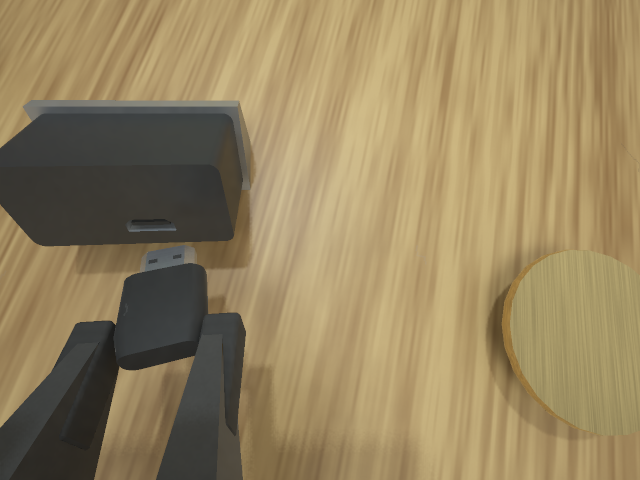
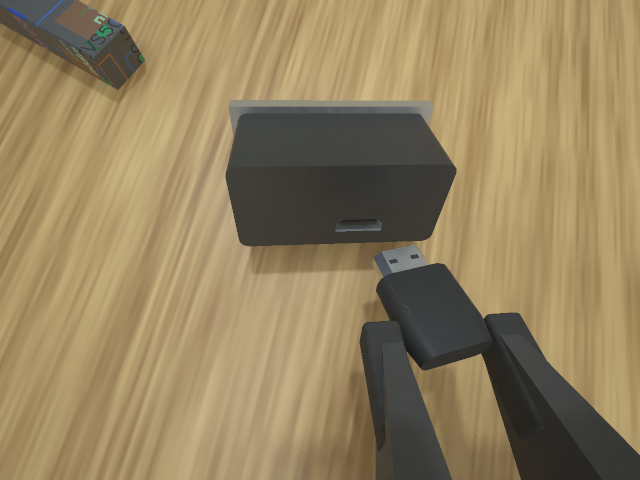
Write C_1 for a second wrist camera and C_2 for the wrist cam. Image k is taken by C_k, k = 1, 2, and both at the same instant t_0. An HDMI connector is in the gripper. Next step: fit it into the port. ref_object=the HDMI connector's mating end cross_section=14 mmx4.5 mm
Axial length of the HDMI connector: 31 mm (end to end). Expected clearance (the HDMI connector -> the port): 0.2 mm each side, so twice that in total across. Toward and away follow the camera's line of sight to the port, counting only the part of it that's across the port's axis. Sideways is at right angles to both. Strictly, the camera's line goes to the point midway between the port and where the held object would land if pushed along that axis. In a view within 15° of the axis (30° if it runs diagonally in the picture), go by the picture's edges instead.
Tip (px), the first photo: (168, 253)
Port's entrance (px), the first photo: (150, 225)
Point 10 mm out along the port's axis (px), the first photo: (139, 249)
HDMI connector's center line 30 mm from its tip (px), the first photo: (161, 351)
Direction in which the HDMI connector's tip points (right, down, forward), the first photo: [-0.27, -0.69, 0.68]
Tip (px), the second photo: (395, 253)
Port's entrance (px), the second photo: (359, 225)
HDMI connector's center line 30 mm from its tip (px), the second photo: (454, 351)
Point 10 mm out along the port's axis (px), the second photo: (364, 249)
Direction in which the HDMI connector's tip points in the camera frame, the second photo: [-0.27, -0.69, 0.68]
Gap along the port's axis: 0.0119 m
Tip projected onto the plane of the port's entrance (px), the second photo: (386, 224)
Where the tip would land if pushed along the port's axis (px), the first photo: (178, 224)

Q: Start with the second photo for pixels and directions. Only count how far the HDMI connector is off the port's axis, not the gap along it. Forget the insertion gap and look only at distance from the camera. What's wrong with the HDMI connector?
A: Too far from the camera.

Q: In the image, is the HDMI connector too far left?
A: No

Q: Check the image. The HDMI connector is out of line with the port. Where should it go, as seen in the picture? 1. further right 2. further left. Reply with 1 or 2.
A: 2

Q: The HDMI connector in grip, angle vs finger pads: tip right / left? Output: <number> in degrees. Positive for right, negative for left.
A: -11.3

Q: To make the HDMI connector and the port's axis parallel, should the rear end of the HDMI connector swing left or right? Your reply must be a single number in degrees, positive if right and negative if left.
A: -10.9

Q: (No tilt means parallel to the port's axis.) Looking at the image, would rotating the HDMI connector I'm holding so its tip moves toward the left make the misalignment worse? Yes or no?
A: Yes
